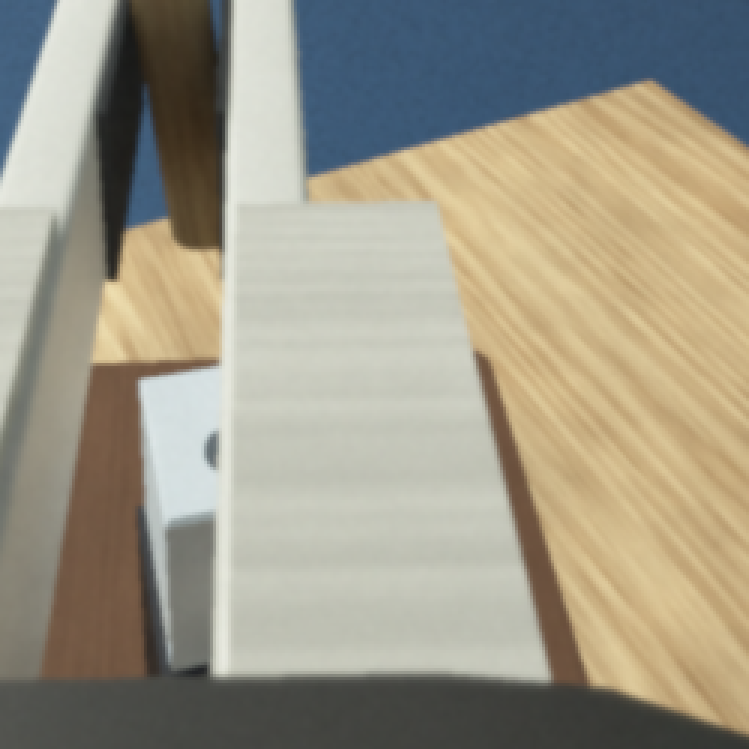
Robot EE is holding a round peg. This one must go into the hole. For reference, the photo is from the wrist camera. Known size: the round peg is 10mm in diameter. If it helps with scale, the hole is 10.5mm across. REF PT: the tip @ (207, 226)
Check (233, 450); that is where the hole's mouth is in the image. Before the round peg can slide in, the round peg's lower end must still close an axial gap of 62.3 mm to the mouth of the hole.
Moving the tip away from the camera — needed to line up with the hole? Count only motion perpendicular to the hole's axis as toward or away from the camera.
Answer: yes
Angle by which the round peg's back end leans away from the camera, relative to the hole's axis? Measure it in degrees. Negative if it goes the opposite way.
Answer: 1
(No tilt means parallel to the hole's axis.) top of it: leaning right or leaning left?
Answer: left
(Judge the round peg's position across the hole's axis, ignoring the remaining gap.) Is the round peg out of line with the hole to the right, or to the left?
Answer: left
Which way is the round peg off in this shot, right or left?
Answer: It's off to the left.
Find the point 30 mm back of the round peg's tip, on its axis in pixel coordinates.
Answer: (175, 34)
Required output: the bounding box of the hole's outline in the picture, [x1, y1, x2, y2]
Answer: [203, 425, 263, 475]
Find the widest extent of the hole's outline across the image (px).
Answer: 61 px
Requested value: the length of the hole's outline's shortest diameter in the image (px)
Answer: 50 px
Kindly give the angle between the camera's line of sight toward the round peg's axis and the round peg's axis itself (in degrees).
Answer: 53°
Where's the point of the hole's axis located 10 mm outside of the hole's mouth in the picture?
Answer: (232, 406)
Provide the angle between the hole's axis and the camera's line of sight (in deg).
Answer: 42°
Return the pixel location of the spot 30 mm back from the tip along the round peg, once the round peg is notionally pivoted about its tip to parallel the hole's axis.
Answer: (202, 35)
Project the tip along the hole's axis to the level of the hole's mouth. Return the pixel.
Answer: (214, 548)
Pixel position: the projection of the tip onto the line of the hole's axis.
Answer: (229, 146)
